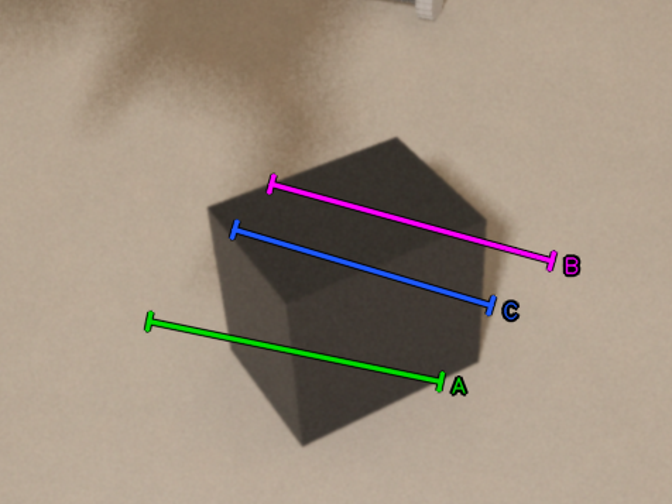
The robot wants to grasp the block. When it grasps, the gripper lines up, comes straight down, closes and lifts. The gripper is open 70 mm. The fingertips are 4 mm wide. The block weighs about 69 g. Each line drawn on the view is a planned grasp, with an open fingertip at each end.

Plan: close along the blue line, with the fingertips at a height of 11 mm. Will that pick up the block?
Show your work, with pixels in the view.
Open fingertips: (234, 229) and (491, 305)
Way in: clear.
The fingers overlap it by 33 mm from their tips.
They meet a corner or a slope.
That's too steep for friction to hold.
Answer: No
